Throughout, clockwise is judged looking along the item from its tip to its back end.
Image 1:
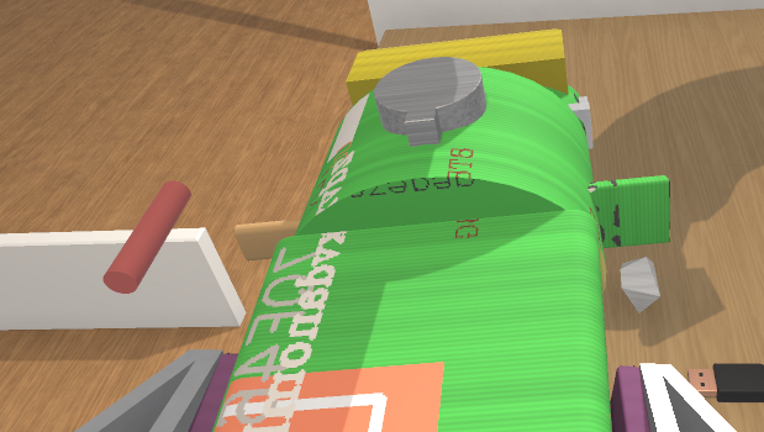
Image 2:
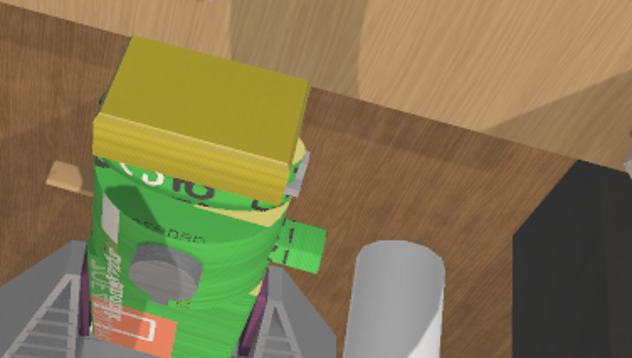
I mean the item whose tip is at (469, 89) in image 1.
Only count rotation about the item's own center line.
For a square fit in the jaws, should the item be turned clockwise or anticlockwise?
Anticlockwise
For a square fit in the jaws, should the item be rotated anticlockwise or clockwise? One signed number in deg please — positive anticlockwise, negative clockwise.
10
